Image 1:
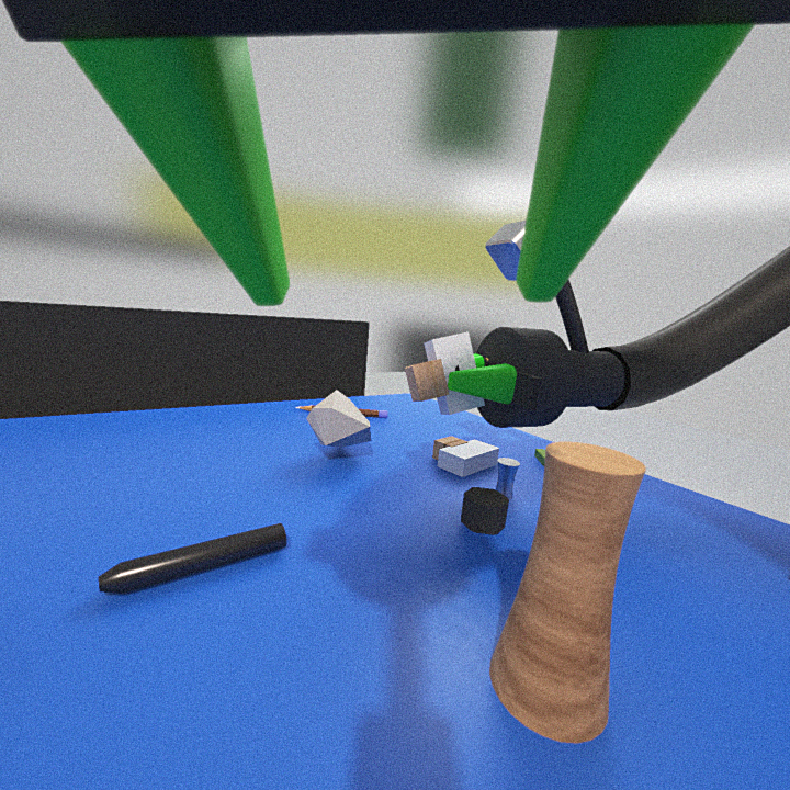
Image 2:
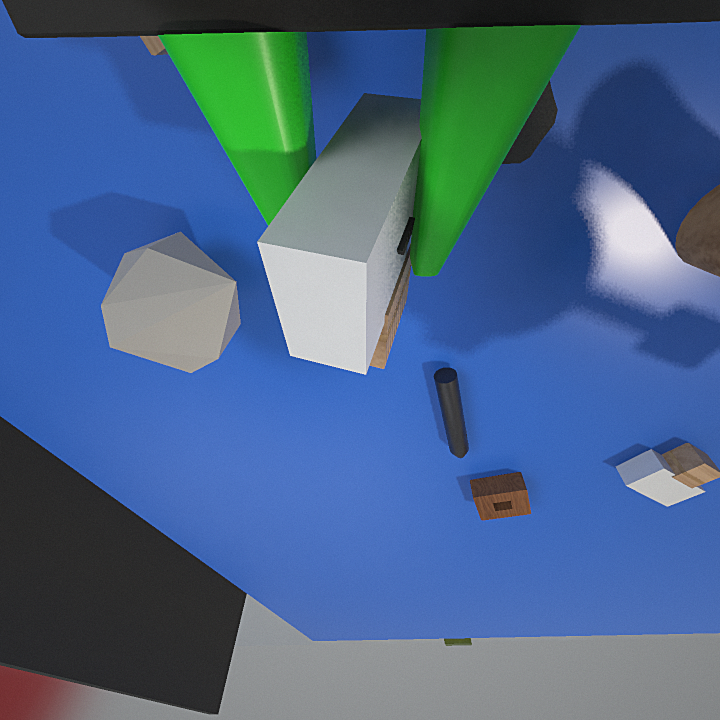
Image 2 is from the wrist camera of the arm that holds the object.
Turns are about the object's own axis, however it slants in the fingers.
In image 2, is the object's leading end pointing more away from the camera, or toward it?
Away
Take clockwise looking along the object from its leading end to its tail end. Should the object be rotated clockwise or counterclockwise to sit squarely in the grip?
Clockwise
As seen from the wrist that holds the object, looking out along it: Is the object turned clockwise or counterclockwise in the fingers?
Clockwise
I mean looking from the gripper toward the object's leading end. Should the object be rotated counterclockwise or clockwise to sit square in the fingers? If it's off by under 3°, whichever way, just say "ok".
Counterclockwise
